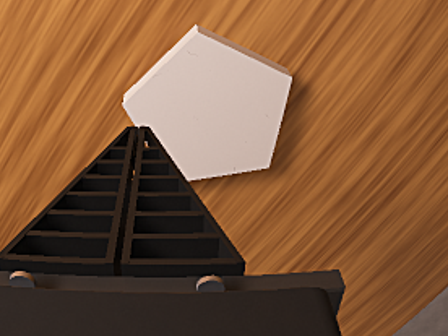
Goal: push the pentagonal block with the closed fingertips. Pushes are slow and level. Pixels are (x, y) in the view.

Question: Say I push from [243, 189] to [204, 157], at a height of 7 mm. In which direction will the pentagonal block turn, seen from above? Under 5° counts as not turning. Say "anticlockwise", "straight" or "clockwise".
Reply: clockwise

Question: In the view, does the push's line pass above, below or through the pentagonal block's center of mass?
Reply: Below it

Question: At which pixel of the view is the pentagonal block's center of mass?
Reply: [210, 110]

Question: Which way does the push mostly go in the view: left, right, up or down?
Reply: left
